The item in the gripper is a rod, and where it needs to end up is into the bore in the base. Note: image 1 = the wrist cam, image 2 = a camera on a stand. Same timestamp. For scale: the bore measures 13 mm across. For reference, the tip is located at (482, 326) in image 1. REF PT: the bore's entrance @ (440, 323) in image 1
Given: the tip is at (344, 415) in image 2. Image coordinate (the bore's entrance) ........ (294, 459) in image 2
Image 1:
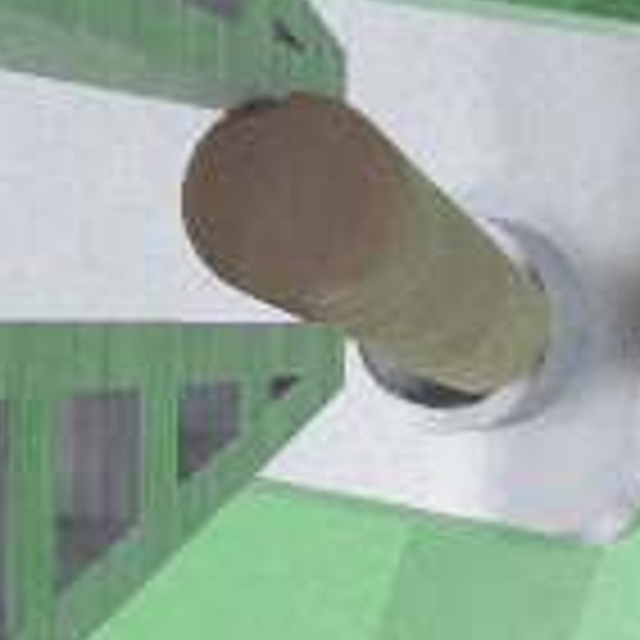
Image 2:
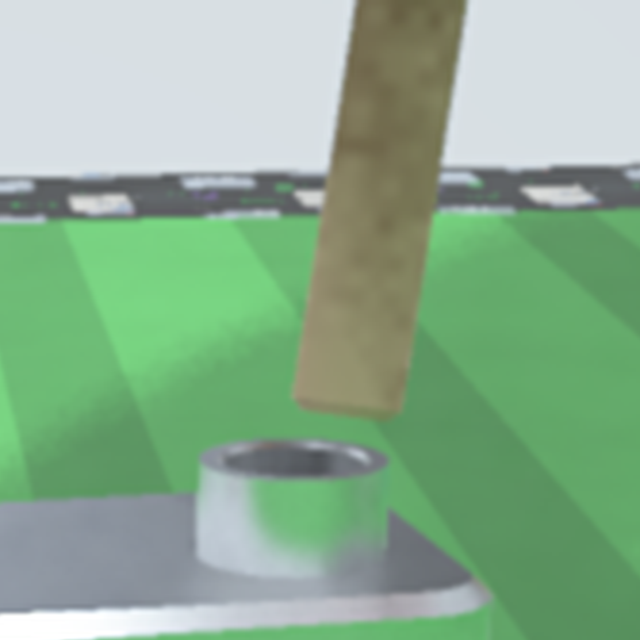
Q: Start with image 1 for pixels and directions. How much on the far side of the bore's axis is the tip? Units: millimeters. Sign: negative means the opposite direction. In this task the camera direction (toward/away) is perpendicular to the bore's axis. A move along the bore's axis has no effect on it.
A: -4.8

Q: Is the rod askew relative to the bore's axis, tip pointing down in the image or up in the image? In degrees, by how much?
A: Down, 7°

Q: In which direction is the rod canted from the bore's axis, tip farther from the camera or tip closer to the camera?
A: Farther

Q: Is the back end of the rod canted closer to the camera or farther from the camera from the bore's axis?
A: Closer
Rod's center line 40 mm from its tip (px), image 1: (332, 223)
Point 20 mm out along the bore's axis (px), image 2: (301, 237)
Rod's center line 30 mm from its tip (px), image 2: (399, 77)
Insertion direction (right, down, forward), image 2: [0.02, 0.93, 0.36]
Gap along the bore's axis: 3.6 mm
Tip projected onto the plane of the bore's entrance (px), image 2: (343, 455)
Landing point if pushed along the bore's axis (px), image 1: (501, 326)
